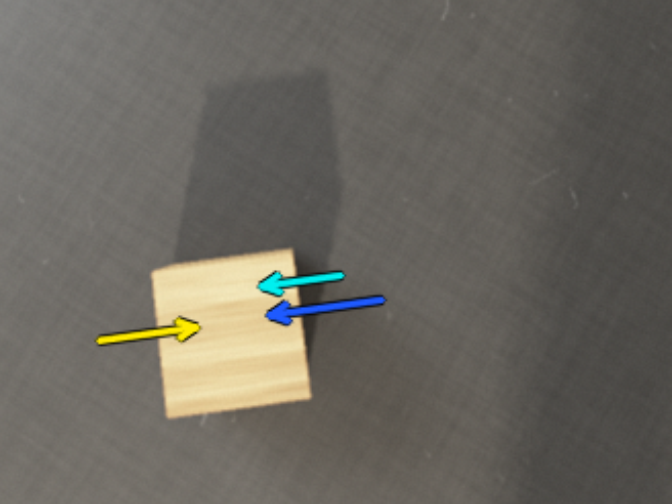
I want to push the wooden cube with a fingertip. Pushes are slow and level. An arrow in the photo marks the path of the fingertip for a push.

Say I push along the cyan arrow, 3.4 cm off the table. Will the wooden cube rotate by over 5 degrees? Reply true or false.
true
